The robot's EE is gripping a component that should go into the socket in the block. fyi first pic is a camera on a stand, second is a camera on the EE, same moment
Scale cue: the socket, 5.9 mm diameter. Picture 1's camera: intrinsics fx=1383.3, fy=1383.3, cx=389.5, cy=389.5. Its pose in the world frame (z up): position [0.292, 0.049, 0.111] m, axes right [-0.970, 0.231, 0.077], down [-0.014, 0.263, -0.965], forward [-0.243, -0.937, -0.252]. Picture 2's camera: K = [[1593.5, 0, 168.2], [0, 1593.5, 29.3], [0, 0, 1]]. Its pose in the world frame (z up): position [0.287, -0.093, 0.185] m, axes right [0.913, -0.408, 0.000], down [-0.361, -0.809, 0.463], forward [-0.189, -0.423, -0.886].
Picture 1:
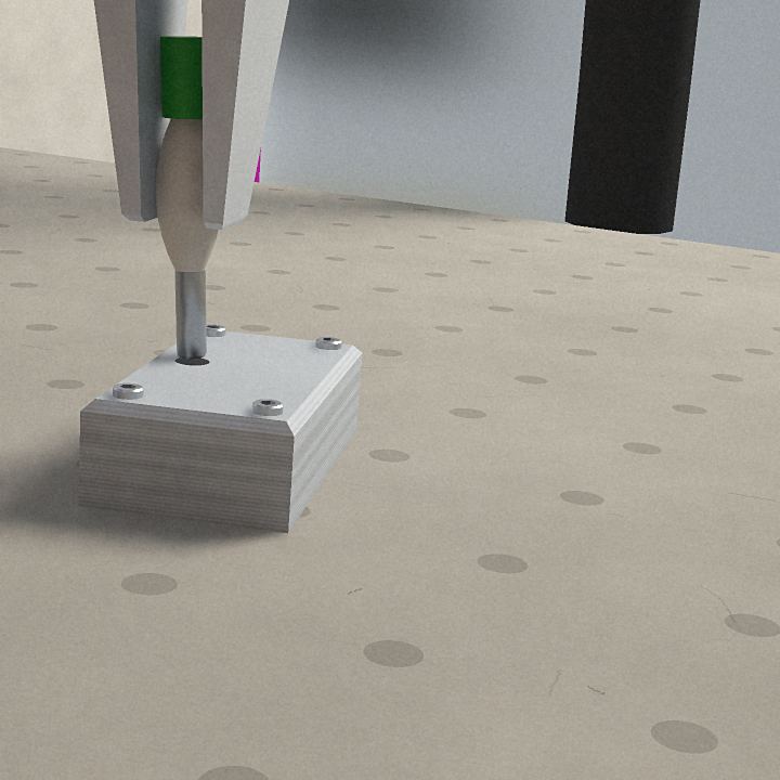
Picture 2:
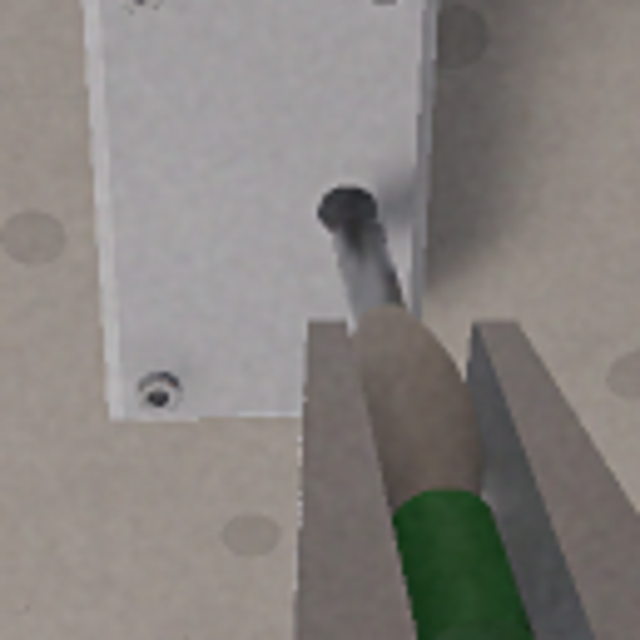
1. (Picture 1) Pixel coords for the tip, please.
(191, 355)
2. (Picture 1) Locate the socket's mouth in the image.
(192, 361)
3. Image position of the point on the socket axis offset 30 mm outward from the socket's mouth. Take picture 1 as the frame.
(199, 185)
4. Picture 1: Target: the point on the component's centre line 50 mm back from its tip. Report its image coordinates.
(186, 58)
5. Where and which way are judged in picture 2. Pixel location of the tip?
(357, 235)
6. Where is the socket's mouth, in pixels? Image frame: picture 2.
(347, 210)
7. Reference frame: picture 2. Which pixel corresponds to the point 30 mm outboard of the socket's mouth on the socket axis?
(384, 417)
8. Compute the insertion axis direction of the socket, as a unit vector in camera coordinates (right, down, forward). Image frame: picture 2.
[0.00, -0.46, 0.89]
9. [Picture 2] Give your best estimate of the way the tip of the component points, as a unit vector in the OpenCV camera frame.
[-0.05, -0.43, 0.90]
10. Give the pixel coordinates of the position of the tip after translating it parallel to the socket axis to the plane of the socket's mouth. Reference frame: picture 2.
(356, 234)
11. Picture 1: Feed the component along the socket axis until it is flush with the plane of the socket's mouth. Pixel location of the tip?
(191, 357)
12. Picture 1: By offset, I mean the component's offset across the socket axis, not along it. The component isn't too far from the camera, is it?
Yes, it is.
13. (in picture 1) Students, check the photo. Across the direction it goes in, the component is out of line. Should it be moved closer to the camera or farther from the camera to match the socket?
Closer
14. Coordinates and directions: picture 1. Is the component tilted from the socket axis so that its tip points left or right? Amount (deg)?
right, 3 deg
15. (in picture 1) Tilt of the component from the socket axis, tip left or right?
right
